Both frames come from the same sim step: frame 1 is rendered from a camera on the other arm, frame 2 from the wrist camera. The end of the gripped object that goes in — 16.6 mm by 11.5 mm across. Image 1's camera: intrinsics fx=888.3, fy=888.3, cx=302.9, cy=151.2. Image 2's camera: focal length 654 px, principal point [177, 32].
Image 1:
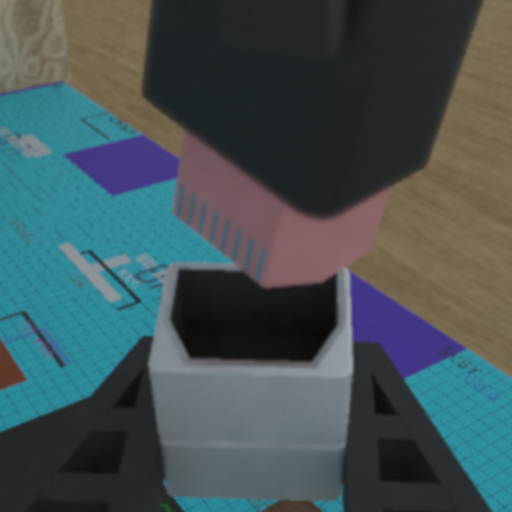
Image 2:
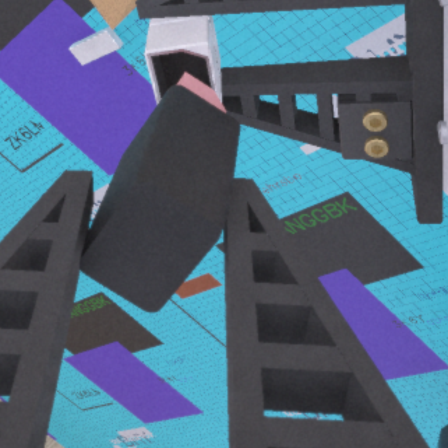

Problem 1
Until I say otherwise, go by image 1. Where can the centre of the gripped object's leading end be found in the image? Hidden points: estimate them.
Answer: [261, 226]
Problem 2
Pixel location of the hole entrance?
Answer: [254, 313]
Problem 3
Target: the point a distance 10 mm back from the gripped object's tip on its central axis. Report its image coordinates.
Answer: [282, 136]
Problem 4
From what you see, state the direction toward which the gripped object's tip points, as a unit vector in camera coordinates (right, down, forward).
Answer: [-0.20, 0.81, 0.55]
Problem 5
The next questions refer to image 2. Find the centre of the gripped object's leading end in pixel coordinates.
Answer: [187, 116]
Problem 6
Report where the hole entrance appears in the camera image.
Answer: [184, 84]
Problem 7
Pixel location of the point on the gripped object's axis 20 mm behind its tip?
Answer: [172, 168]
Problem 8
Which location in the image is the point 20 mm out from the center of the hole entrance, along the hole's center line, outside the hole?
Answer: [181, 140]
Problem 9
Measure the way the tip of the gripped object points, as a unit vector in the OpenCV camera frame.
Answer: [0.15, -0.34, 0.93]
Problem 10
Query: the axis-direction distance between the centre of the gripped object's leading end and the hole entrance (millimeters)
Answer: 13.6
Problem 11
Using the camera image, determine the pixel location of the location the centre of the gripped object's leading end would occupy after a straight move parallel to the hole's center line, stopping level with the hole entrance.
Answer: [189, 80]
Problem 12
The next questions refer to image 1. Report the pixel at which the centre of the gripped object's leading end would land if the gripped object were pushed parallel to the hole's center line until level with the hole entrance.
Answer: [262, 324]
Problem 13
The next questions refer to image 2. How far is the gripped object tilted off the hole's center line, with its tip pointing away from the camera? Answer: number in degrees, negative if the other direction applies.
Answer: +9
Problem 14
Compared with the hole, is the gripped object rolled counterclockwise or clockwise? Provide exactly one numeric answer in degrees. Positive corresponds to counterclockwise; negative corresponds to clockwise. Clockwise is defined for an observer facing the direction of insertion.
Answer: -42
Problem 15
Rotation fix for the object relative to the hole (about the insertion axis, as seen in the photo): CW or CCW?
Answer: CCW
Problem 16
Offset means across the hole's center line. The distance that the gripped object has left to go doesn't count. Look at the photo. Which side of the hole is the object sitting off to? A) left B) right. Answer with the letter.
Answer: B
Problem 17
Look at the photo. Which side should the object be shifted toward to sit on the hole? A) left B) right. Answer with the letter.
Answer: A
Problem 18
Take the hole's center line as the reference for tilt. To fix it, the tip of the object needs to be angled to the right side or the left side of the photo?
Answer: It needs to be angled to the left side.
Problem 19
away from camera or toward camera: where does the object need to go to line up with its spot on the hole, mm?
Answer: away from camera, 1.2 mm
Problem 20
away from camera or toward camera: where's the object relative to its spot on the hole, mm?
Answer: toward camera, 1.2 mm
